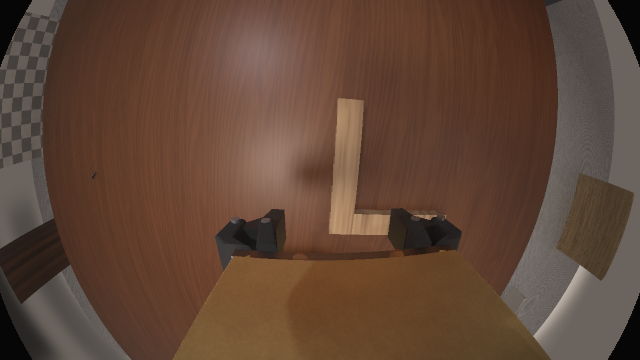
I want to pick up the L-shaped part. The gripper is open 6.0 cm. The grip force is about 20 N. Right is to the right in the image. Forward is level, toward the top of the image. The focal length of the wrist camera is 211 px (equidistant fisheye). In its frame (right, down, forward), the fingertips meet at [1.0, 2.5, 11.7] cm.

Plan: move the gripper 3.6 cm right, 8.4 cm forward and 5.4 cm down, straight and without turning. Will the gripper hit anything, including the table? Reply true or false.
false

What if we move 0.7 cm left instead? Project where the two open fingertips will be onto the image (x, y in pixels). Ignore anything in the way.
[273, 224] and [378, 223]

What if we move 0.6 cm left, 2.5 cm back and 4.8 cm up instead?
[262, 319] and [397, 316]
